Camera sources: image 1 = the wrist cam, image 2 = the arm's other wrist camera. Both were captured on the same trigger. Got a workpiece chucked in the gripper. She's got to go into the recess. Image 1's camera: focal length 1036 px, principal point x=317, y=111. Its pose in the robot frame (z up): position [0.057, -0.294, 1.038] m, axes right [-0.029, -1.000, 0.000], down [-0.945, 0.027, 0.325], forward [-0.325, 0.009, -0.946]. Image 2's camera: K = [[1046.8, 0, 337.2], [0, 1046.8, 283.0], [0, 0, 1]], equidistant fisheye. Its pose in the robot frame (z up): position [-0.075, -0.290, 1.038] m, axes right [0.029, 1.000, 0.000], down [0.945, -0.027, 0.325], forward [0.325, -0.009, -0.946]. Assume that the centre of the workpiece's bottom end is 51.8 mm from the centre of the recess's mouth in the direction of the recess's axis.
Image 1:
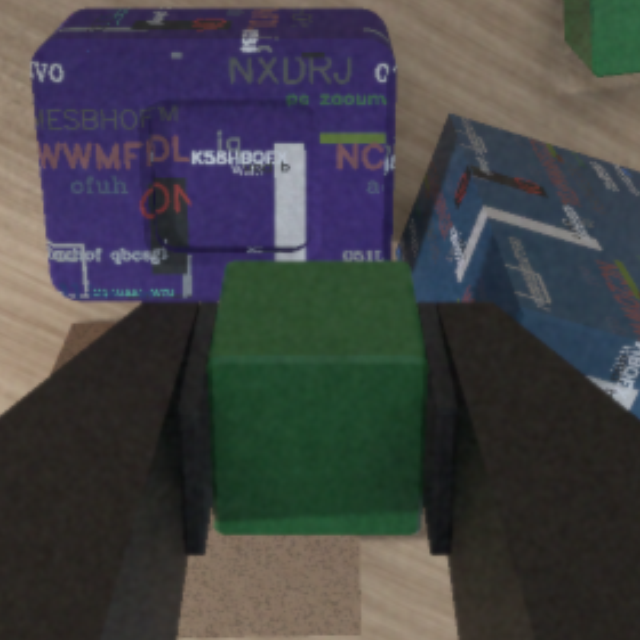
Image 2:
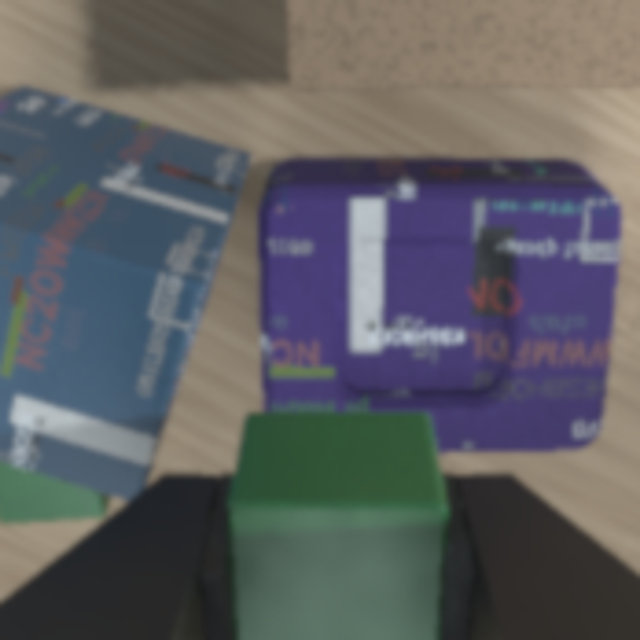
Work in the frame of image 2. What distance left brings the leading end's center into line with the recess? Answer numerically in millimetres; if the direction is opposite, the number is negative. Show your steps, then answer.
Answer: Leading end at x=337, y=490, recess at x=425, y=325
Gap along the axis ≈ 51.8 mm
Pushed straight in, it lands at x=337, y=333
Its miss has a component of 88.4 px left
Scale that way ≈ 6.0 px/mm
Offset = 88.4 / 6.0 = 14.7 mm
=> -14.7

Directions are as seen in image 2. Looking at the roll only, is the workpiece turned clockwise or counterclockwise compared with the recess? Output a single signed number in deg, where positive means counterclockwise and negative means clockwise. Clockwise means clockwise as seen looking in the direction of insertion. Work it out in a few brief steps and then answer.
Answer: Across its leading end, its midline runs from x=251, y=490 to x=423, y=490
Matched to the recess, that would run from x=251, y=490 to x=423, y=490
So it's rolled about 0°
=> 0

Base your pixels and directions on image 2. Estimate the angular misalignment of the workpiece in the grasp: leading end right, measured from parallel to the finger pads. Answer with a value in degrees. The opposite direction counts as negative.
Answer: 0

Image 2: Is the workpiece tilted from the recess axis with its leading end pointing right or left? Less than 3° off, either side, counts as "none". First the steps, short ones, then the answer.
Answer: Leading end at x=337, y=490
20 mm back along its center line: x=337, y=586
If it were straight, that would be at x=337, y=586
The difference has a component of 0.0 px left
At about 9.53 px/mm, that's 0.0 / 9.53 = 0.0 mm
Its back end leans asin(0.0 / 20) = 0° that way
=> none
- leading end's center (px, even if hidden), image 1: x=317, y=339
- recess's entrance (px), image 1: x=231, y=184
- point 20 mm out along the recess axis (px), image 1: x=220, y=236
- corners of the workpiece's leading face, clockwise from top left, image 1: x=229, y=263, x=405, y=263, x=401, y=412, x=234, y=412
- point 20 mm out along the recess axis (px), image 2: x=436, y=373
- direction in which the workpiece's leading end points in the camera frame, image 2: [0.00, -0.33, 0.95]
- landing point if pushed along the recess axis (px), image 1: x=317, y=176
